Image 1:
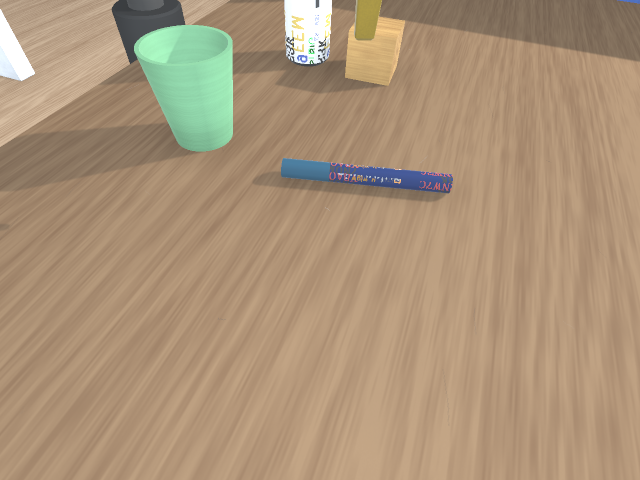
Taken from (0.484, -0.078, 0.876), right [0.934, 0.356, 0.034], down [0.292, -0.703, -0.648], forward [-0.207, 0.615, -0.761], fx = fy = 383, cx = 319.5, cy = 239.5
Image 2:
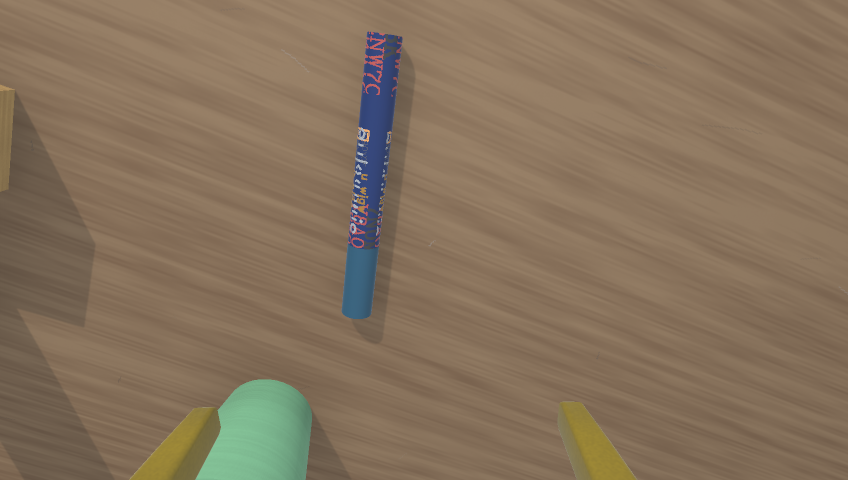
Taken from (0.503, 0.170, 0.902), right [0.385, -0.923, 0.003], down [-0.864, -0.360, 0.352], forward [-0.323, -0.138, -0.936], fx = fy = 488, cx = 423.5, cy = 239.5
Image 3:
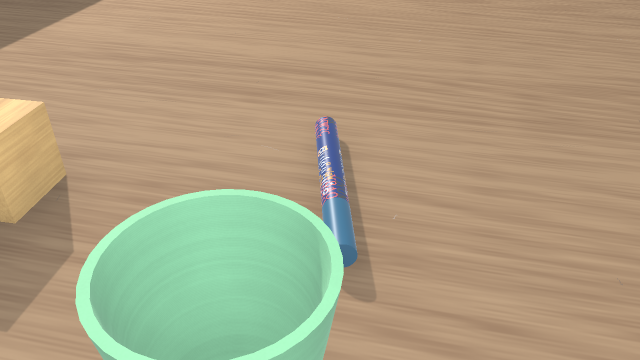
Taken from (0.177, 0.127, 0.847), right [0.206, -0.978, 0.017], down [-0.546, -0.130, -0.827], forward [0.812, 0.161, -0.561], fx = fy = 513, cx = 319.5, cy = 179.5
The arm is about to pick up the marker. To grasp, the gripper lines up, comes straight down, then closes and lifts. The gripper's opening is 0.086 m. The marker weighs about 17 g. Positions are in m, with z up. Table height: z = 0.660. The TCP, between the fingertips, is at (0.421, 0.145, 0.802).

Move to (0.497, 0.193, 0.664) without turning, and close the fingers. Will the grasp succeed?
Yes

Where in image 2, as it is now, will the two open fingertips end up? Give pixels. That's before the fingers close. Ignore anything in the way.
(274, 51) and (463, 48)

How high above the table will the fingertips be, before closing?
0.004 m
